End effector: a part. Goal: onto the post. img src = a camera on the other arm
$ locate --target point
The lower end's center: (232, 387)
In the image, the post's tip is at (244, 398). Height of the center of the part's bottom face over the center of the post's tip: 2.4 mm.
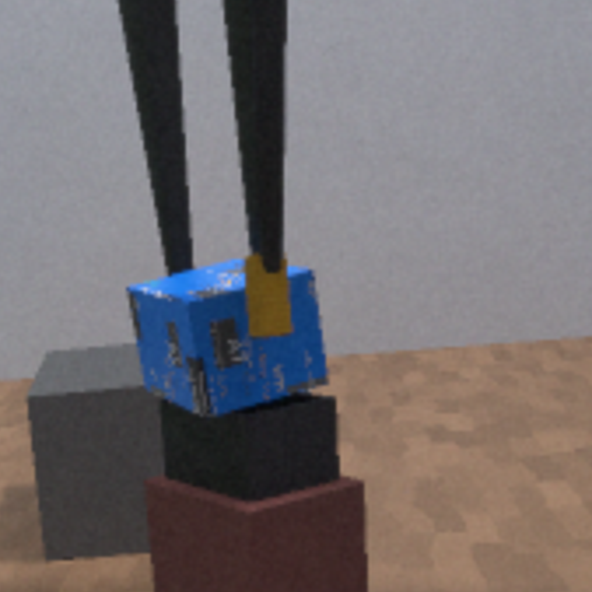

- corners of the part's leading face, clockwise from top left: (145, 390), (254, 359), (328, 384), (206, 419)
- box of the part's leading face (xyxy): [145, 359, 328, 419]
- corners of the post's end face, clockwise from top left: (159, 400), (244, 382), (336, 397), (245, 417)
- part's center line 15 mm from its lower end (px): (222, 326)
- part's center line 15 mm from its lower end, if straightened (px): (228, 325)
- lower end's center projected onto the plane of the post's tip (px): (233, 397)
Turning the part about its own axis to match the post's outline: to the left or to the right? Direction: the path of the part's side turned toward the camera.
right
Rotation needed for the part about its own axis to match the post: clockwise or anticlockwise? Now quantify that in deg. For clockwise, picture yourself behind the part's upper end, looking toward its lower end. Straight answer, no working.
12° anticlockwise
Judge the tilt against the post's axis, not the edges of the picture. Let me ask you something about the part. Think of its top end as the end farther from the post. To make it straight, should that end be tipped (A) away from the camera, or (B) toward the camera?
A
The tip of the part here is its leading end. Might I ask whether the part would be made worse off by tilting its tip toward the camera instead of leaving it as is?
No
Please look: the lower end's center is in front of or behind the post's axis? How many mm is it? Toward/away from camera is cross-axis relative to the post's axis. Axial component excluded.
Hard to tell from this view: somewhere between 6.0 mm in front and 13.0 mm behind. I'd look again from closer, or from another side.
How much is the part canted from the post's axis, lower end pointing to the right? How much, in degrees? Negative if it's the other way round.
5
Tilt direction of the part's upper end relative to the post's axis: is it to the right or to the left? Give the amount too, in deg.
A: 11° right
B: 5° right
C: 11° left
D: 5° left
D
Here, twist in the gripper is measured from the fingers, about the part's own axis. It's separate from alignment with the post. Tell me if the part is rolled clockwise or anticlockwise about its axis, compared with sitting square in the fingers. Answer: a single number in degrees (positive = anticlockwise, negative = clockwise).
-1
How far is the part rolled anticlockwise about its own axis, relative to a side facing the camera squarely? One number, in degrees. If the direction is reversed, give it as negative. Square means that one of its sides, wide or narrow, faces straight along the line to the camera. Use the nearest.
22
